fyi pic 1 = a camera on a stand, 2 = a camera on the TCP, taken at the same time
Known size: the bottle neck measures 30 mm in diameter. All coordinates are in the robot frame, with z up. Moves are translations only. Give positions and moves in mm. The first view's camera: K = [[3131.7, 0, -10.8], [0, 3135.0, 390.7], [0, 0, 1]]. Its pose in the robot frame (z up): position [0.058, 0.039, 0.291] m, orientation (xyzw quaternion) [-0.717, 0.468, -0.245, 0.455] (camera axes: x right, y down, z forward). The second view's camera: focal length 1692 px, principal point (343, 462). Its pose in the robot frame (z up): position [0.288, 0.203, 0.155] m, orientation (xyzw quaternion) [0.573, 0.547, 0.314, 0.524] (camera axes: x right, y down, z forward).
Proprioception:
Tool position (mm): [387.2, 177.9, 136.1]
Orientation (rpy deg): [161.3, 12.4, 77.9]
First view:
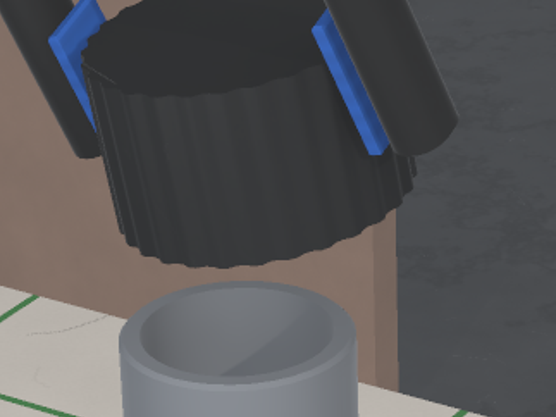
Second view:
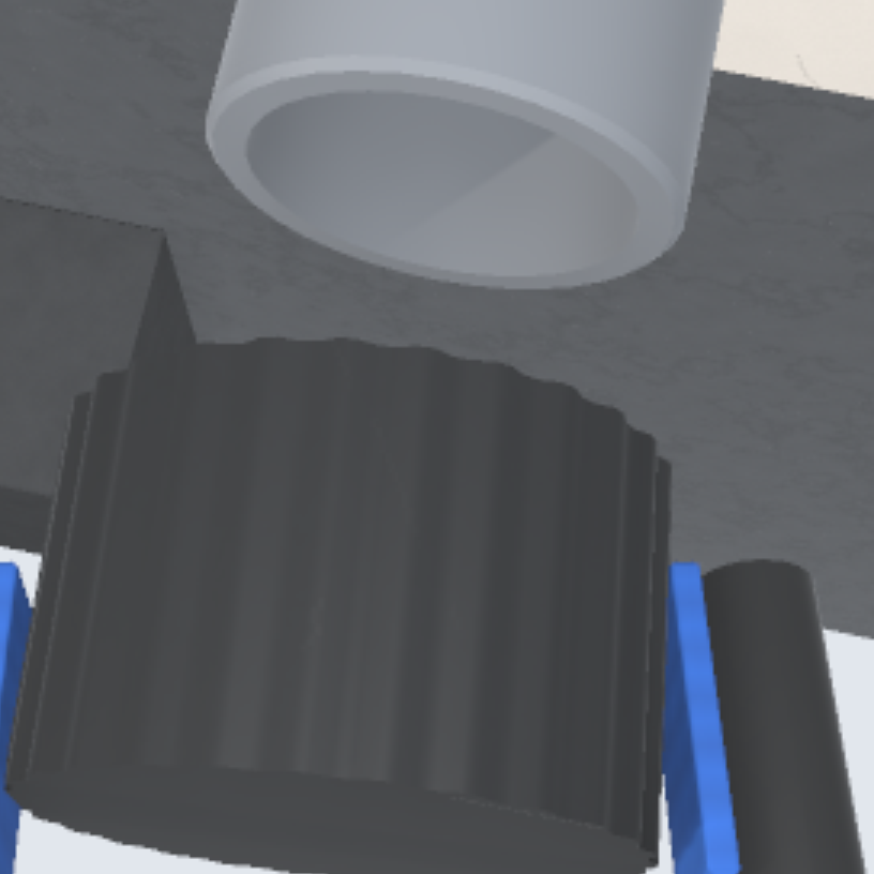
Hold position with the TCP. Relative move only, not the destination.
[0.0, 0.0, 0.0]
